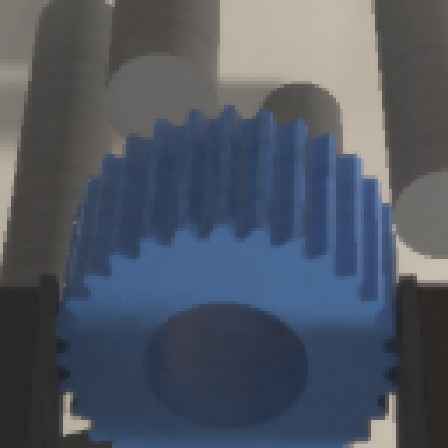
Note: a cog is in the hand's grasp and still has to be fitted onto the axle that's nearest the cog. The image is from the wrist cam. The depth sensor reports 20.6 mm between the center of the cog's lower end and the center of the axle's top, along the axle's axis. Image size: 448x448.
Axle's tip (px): [161, 103]
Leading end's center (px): [234, 243]
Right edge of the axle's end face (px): [218, 105]
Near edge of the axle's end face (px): [162, 54]
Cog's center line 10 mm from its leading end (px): [229, 316]
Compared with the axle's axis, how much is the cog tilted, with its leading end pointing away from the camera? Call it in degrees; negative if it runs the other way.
0
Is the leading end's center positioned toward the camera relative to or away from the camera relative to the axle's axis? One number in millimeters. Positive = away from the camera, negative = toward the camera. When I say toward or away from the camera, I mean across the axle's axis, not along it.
0
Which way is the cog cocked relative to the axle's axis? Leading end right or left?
Right
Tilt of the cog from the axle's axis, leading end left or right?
Right
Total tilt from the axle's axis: 2 deg
